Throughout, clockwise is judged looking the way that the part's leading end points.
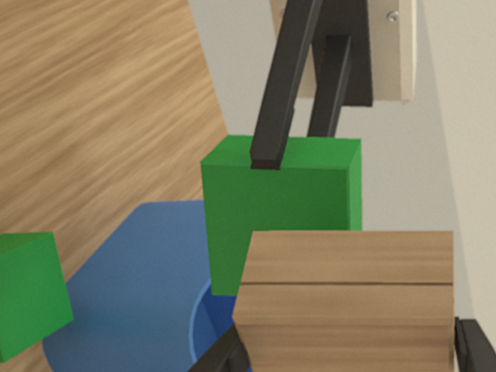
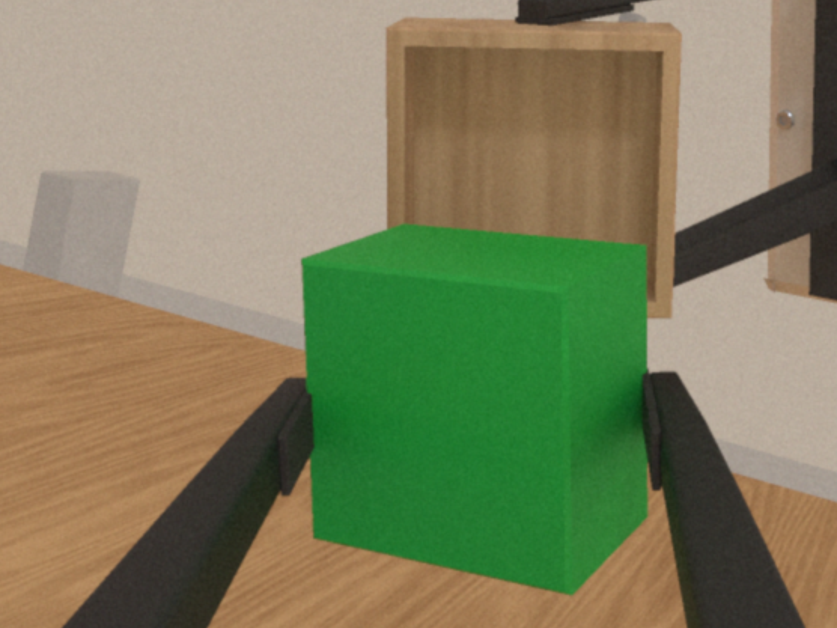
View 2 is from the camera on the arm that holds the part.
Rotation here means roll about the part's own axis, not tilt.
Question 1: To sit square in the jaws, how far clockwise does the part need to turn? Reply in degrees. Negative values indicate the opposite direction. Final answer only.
0
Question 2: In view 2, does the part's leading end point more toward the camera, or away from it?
Away
